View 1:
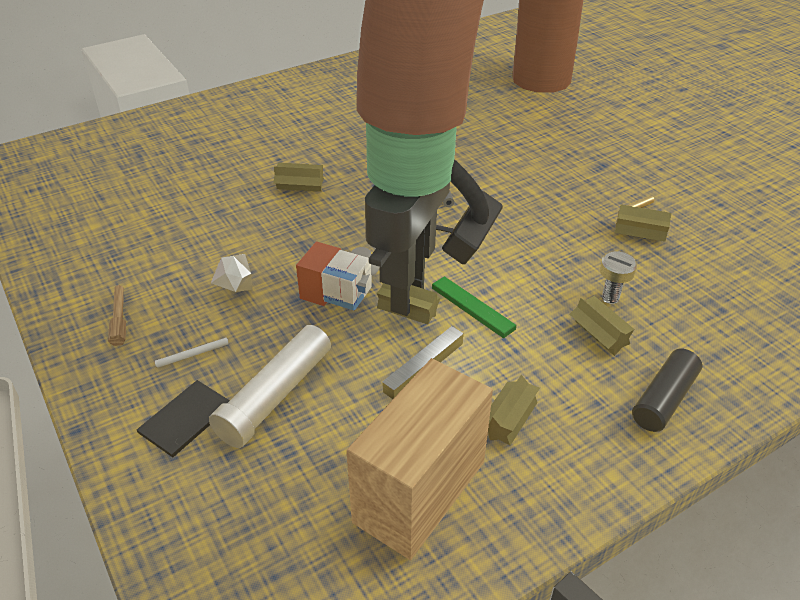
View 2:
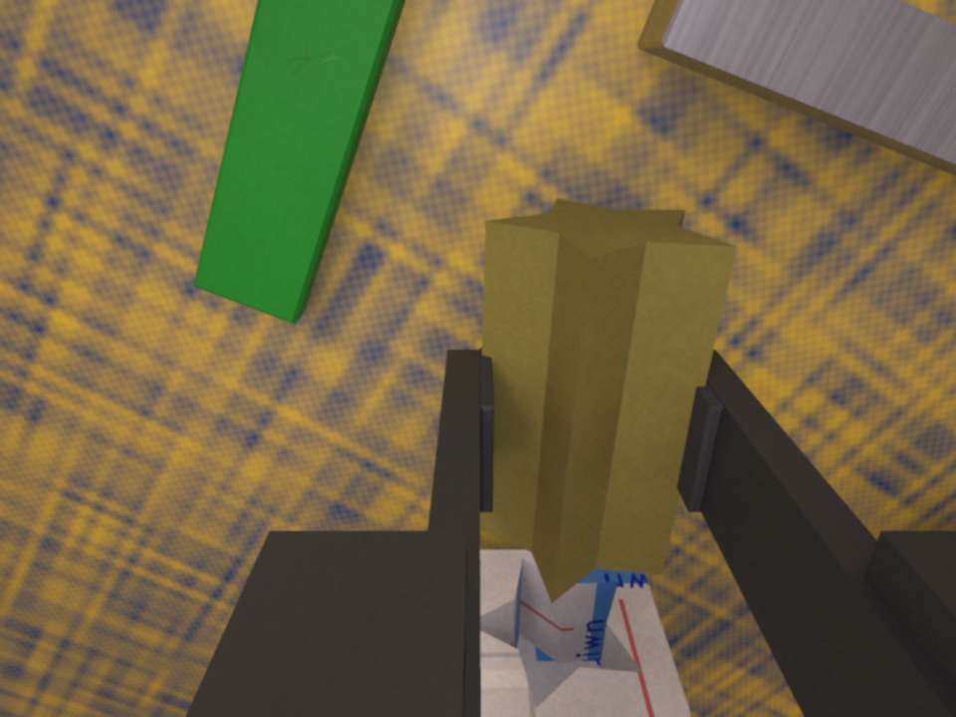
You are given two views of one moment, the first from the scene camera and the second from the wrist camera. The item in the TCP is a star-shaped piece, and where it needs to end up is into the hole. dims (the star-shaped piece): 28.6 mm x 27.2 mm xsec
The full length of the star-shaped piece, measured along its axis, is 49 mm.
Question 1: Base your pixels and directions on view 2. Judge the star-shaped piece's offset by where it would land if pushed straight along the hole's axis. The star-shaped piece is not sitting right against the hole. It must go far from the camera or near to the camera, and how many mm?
Near to the camera, by 1 mm.
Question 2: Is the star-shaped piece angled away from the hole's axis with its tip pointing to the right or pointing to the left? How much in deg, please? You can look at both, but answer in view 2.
1° left
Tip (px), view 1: [382, 292]
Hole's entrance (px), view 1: [362, 284]
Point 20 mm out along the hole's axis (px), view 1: [382, 290]
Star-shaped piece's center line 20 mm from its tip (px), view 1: [403, 298]
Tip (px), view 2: [570, 530]
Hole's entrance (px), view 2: [556, 623]
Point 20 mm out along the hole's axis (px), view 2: [564, 536]
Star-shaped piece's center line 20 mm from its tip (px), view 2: [583, 425]
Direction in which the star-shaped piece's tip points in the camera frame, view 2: [-0.02, 0.89, 0.45]
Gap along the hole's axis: 20 mm
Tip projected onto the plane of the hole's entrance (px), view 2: [562, 618]
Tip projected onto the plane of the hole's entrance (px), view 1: [361, 286]
